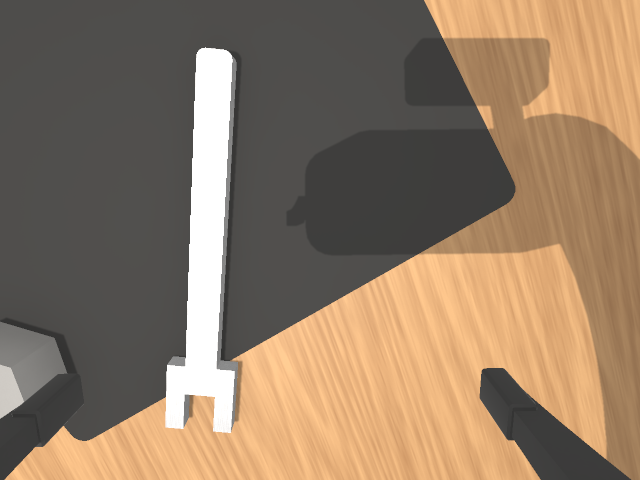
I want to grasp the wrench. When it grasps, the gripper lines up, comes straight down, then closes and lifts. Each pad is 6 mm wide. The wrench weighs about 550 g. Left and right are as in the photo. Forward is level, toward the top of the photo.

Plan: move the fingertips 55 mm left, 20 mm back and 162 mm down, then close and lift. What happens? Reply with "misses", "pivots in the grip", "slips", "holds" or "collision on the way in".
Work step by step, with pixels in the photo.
Open fingertips: [144, 278] and [297, 276]
Their height above the table: 4 mm
Way in: clear.
The fingers overlap it by 8 mm from their tips.
Width at the pads: 20 mm
Once gripped, the pads press on it about 5° from head-on.
Weight: about 550 g
Center of mass: [207, 272], 4 mm horizontally from the middle of where it's gripped
The pads can hold that.
Answer: holds
